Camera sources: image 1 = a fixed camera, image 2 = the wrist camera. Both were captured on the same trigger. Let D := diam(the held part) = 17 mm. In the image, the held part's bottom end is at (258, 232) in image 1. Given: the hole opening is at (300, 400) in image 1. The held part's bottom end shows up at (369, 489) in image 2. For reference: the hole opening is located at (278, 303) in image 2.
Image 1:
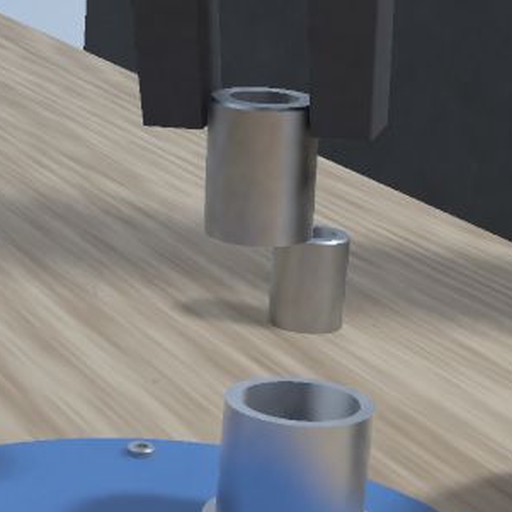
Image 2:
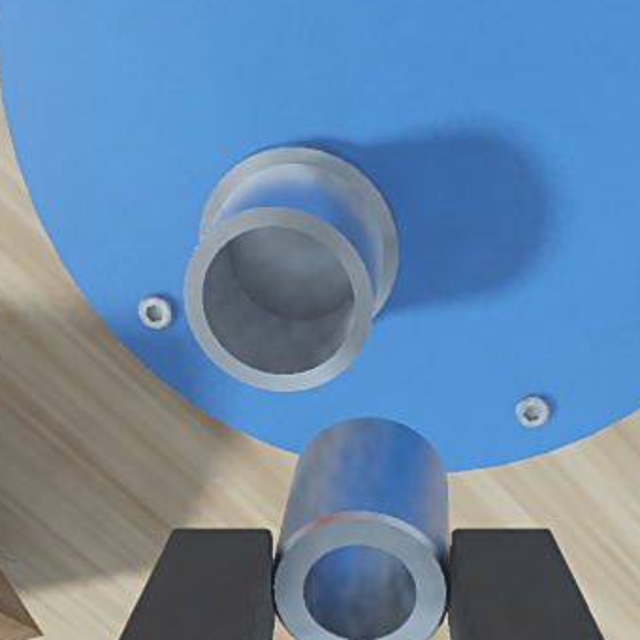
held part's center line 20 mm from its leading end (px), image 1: (264, 104)
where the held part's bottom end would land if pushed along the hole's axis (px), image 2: (382, 403)
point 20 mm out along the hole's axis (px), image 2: (251, 371)
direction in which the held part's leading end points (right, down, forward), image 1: [-0.07, 0.95, 0.31]
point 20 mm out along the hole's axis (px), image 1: (312, 272)
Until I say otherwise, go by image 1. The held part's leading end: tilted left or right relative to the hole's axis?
right
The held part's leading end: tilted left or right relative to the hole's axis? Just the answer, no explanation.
right
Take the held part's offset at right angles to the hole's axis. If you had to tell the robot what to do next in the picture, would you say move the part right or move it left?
I'd say move it right.
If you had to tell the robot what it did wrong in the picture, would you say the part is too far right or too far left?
I'd say it's too far left.
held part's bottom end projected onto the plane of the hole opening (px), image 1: (247, 364)
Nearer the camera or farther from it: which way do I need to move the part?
Nearer the camera.
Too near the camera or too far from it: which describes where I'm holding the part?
Too far from it.
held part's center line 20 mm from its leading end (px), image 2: (360, 587)
